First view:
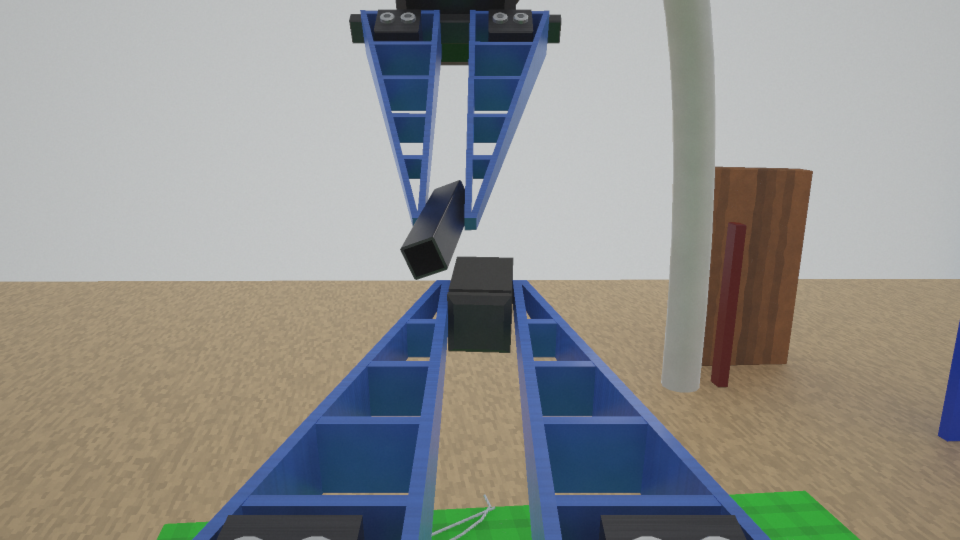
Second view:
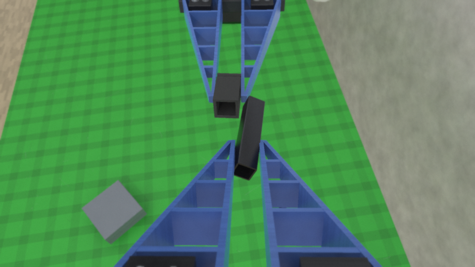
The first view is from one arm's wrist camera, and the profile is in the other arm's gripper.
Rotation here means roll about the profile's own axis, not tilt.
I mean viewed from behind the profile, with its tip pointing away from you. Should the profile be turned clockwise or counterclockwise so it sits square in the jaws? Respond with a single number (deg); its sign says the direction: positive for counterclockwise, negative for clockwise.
22.7
